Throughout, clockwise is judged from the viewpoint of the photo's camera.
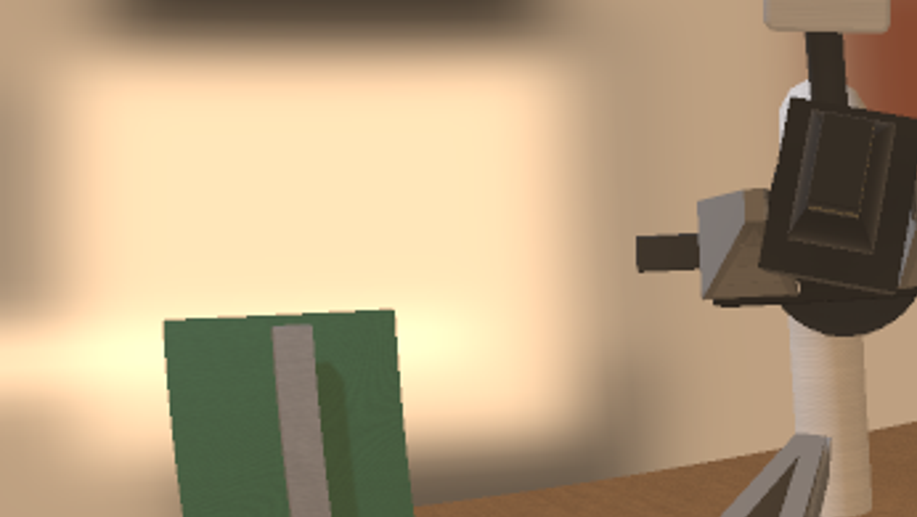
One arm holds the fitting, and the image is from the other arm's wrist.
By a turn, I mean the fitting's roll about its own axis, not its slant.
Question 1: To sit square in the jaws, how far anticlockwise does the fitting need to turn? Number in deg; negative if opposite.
+14
